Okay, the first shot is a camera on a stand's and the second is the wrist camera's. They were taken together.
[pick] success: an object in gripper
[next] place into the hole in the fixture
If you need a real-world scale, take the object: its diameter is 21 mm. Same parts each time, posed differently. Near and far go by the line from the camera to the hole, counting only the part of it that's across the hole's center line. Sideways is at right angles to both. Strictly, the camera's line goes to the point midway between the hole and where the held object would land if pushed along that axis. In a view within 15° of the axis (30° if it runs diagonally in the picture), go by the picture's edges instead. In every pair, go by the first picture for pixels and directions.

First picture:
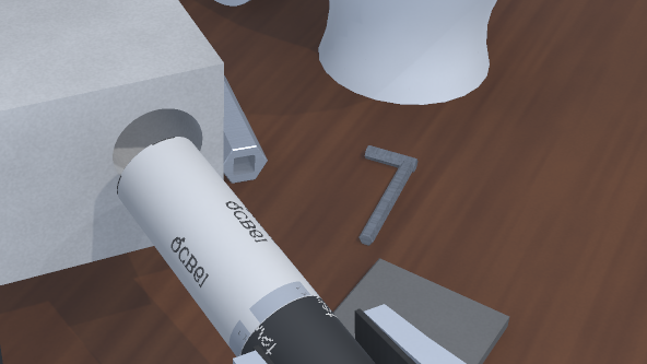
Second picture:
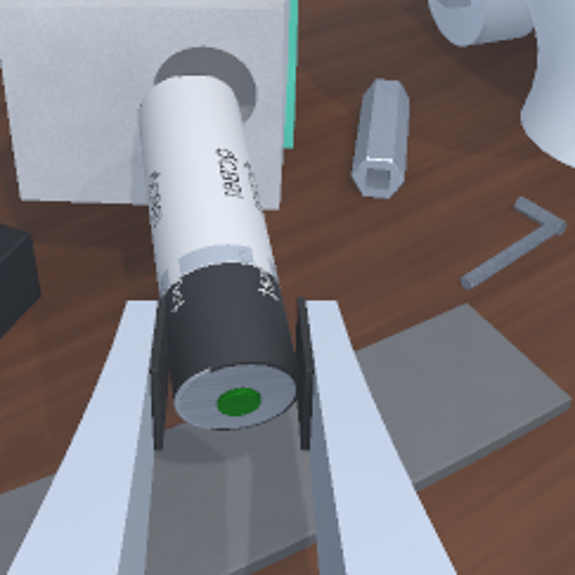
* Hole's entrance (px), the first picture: (158, 148)
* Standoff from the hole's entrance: 6.5 mm

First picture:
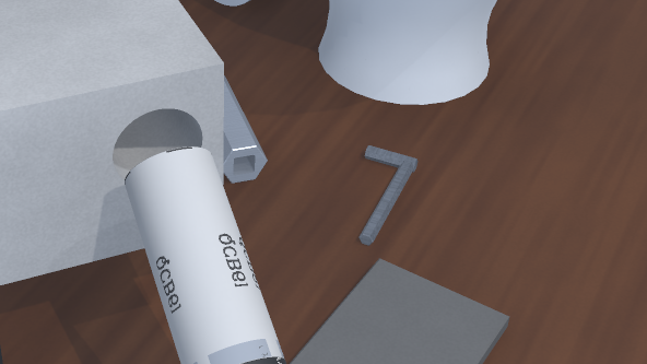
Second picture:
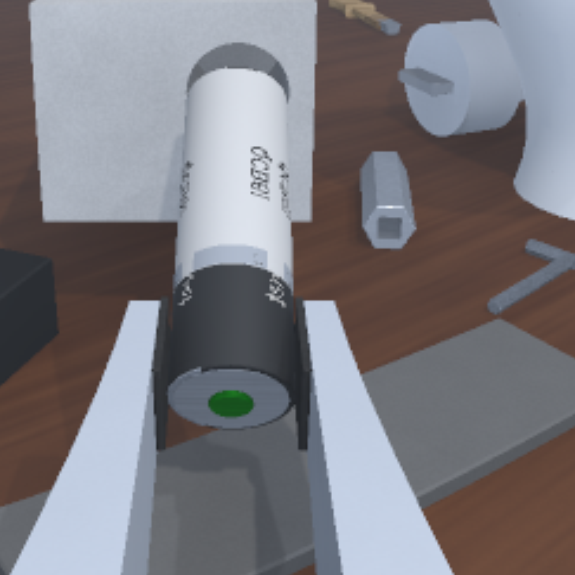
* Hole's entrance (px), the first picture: (158, 148)
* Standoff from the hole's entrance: 7.8 mm

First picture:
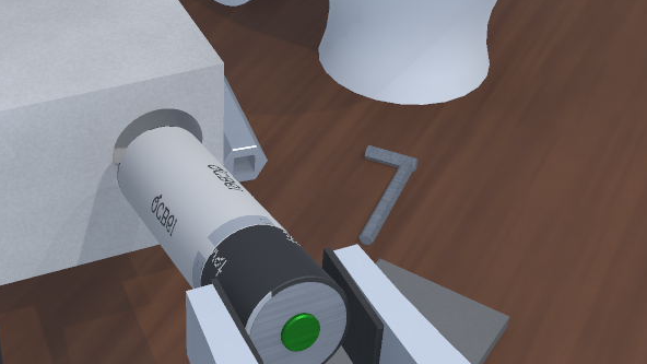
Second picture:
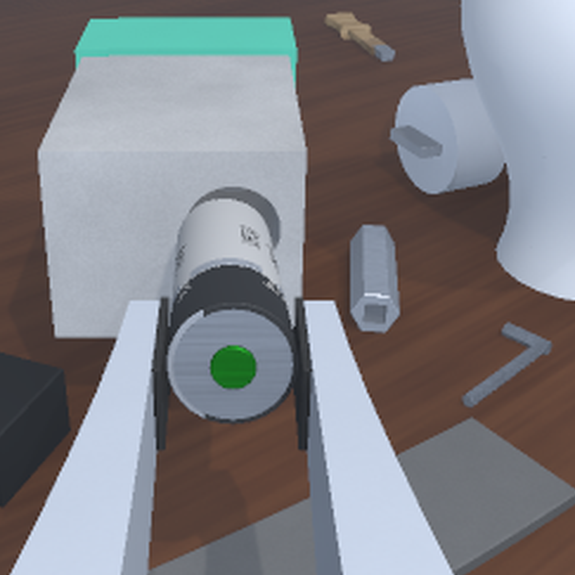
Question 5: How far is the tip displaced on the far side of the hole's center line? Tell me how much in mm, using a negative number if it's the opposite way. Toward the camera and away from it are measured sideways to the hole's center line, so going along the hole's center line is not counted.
-1.5
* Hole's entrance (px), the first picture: (158, 148)
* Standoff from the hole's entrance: 8.0 mm

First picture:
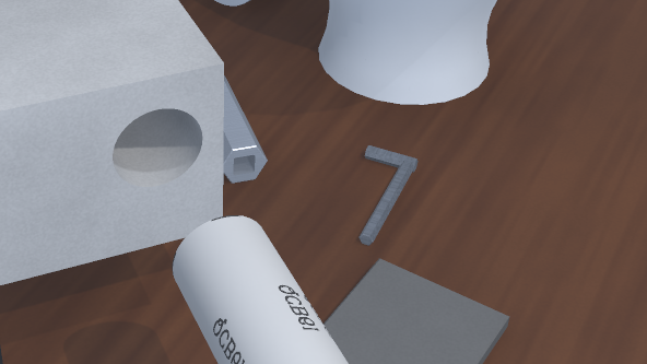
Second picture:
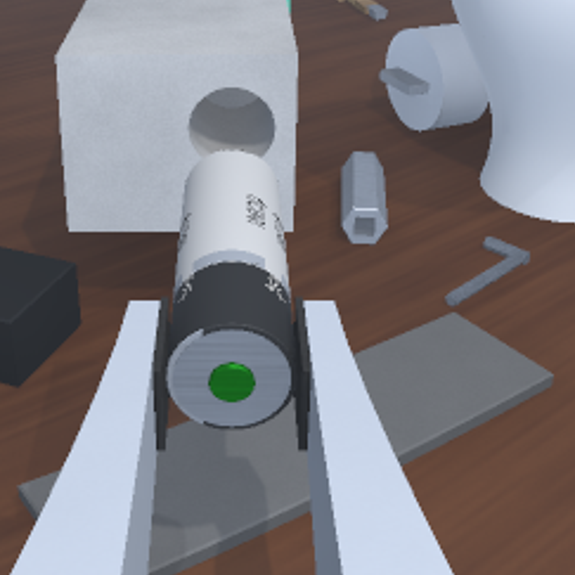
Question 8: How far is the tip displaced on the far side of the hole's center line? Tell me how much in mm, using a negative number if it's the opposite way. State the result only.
0.0
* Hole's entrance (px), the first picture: (158, 148)
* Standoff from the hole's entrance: 38.7 mm

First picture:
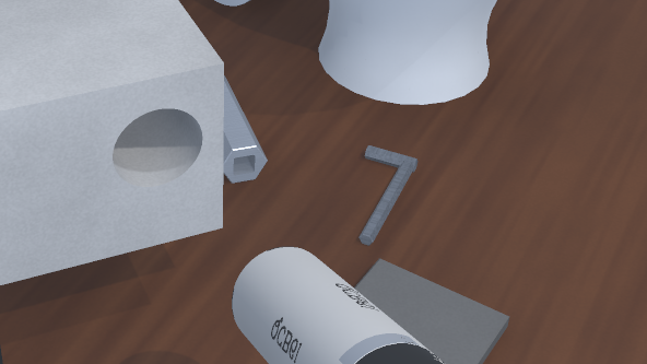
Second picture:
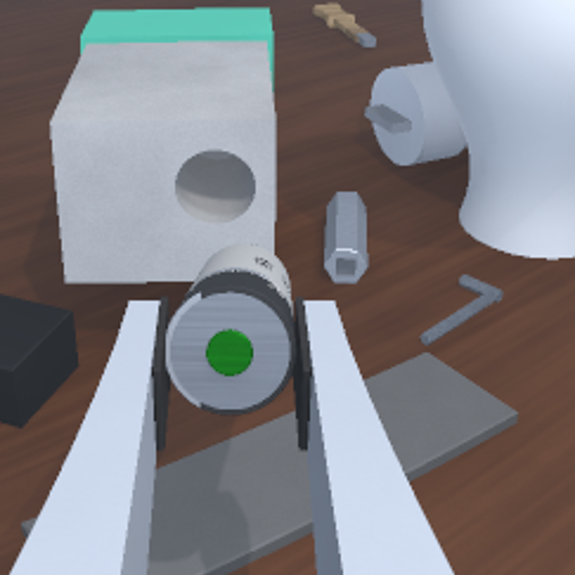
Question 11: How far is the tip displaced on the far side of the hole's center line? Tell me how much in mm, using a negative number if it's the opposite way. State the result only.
3.3
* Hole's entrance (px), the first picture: (158, 148)
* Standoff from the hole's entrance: 53.9 mm

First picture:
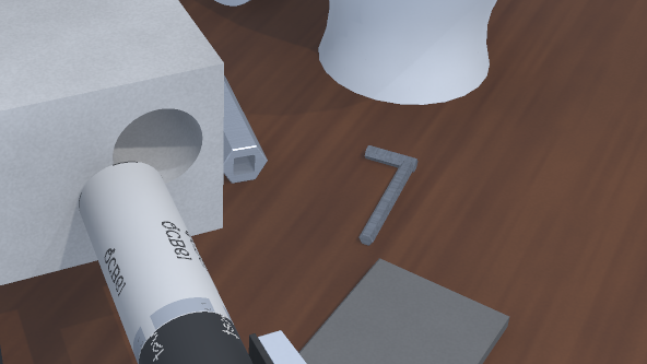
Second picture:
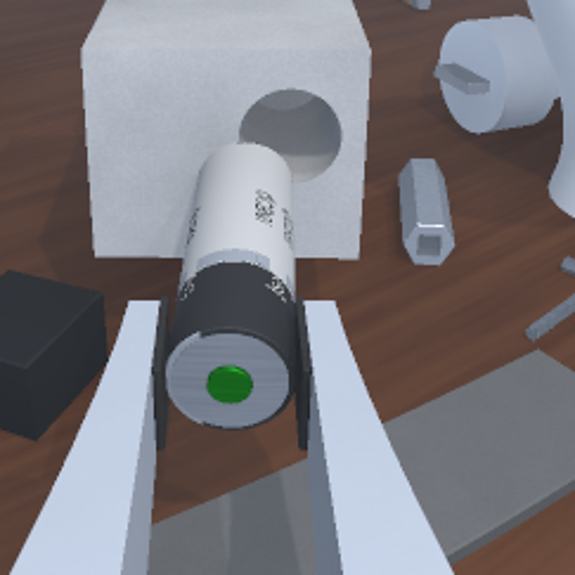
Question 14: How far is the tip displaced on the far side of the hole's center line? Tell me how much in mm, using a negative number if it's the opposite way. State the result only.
7.1
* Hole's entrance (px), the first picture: (158, 148)
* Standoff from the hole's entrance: 0.5 mm
